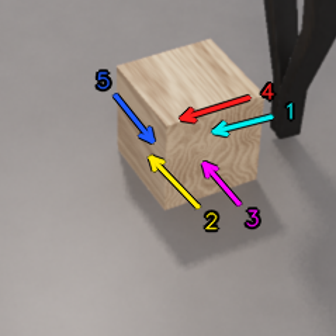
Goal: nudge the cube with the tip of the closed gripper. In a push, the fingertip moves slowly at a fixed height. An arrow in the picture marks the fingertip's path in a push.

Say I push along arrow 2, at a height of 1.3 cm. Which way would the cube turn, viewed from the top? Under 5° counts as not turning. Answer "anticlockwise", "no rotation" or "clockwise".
clockwise
